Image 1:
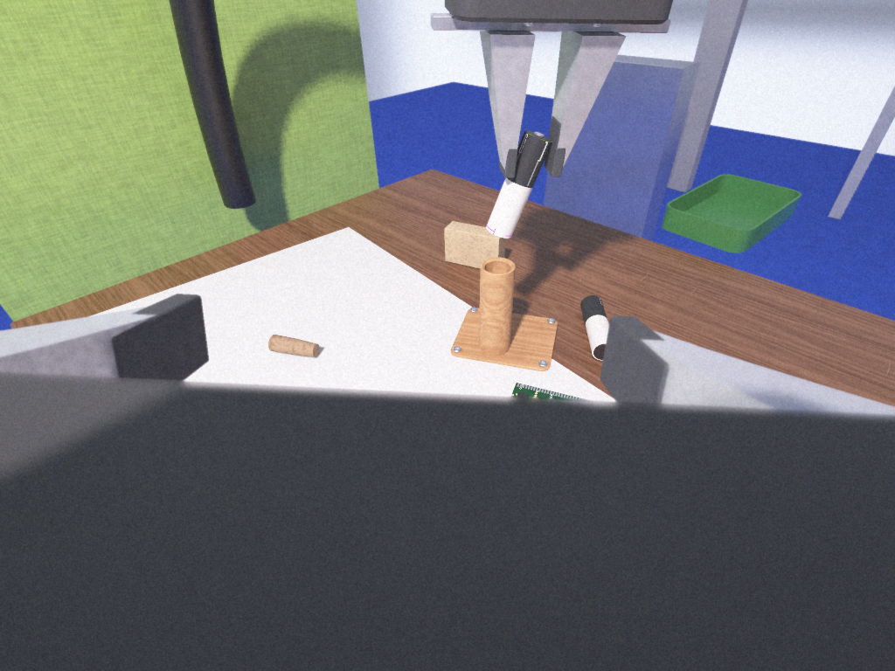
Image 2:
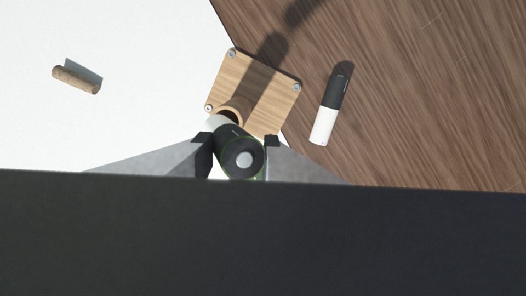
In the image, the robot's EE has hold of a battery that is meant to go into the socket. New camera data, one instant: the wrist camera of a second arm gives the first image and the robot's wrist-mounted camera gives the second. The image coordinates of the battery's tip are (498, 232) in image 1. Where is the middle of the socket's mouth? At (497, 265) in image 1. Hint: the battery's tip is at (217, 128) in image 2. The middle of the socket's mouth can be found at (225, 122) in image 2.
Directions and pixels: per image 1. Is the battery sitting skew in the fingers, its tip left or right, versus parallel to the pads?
Left
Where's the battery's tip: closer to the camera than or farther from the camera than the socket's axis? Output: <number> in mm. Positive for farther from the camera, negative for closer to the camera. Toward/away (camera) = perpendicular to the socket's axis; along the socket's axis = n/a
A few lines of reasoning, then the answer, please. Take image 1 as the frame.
Image 1: tip at (498, 232), socket at (497, 265)
Image 2: tip at (217, 128), socket at (225, 122)
Let g be the gap along the axis, d the offset away from image 1's camera, and s the offset to the right in image 1
s ≈ -0.6 mm
In image 1 it looks 22.3 mm out along the axis: 0.86 g + 0.5 d = 22.3
In image 2 it looks 6.1 mm out along the axis: 0.26 g - 0.85 d - 0.47 s = 6.1
Solving: g = 25.4 mm, d = 0.9 mm
So: 0.9
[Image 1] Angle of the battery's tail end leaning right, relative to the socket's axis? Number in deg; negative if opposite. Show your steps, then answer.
Tip at (498, 232)
50 mm back along its center line: (528, 160)
If it were straight, that would be at (501, 157)
The difference has a component of 27.4 px right
At about 1.63 px/mm, that's 27.4 / 1.63 = 16.8 mm
Its tail end leans asin(16.8 / 50) = 20° that way, so its tip points left
So: 20
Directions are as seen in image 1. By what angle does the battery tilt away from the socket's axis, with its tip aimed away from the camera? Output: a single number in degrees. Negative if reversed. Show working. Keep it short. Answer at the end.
If it were straight, the battery would be seen about 64° from end-on
It's seen about 72° from end-on
Its tail end leans 72 - 64 = 8° farther from the camera, so its tip points closer to the camera
So: -8
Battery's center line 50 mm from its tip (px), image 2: (235, 149)
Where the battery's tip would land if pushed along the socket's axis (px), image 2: (225, 121)
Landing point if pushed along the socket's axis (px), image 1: (497, 264)
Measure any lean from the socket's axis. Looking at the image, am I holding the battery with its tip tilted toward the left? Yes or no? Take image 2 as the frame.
Yes
